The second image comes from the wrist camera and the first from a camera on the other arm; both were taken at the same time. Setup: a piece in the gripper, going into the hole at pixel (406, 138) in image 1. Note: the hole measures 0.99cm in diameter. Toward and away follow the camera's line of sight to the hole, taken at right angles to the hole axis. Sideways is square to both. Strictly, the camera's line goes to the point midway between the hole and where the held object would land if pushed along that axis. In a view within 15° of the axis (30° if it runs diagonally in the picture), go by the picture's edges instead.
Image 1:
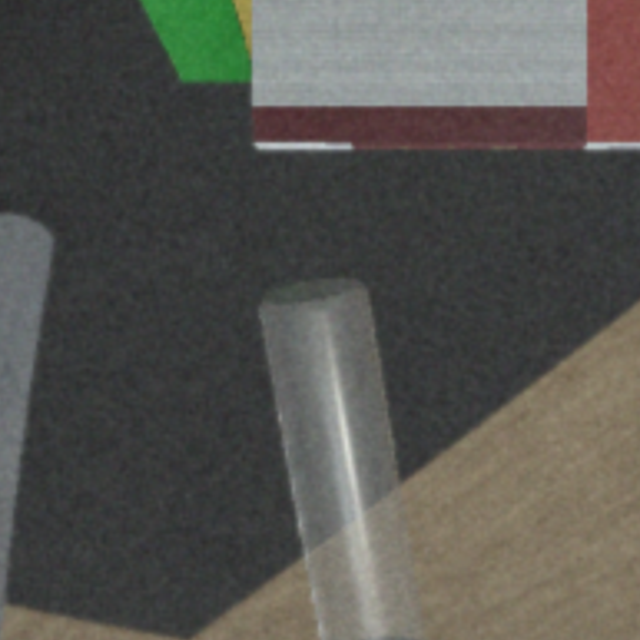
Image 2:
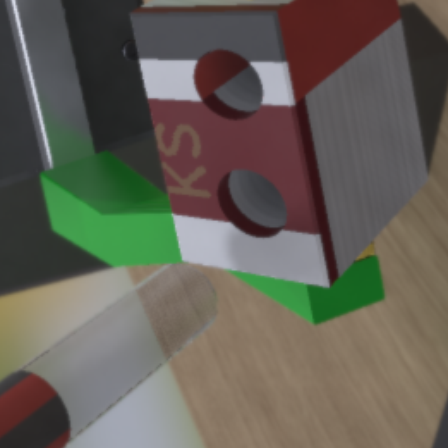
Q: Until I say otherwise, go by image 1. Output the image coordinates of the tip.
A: x=312, y=290

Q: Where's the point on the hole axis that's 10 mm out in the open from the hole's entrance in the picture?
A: x=407, y=255

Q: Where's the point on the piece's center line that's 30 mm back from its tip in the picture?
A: x=369, y=614

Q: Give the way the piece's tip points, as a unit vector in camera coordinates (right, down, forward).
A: [-0.13, -0.99, -0.11]

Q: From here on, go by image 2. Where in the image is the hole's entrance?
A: x=251, y=203

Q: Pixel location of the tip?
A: x=187, y=295

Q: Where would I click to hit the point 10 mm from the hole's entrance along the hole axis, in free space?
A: x=213, y=237

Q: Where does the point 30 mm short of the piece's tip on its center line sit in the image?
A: x=58, y=393

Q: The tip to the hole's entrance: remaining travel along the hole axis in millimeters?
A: 12 mm

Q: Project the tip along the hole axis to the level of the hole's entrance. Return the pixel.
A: x=234, y=251

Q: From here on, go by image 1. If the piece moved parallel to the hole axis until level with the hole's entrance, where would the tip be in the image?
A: x=310, y=141

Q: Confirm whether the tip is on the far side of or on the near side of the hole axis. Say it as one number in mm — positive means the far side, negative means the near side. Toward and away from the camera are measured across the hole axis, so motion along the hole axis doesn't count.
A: -3

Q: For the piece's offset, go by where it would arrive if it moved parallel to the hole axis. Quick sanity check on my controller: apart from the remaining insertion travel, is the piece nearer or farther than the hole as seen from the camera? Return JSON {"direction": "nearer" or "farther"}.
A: {"direction": "nearer"}

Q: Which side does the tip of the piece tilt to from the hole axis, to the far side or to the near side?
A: near side

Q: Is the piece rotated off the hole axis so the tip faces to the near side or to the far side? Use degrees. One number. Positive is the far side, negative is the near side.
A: -3

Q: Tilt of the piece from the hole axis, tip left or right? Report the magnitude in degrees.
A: left, 8°

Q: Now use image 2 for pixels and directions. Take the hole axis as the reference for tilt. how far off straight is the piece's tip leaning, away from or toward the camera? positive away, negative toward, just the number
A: +8°

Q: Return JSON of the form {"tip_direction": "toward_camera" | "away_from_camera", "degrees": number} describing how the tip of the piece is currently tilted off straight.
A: {"tip_direction": "away_from_camera", "degrees": 8}
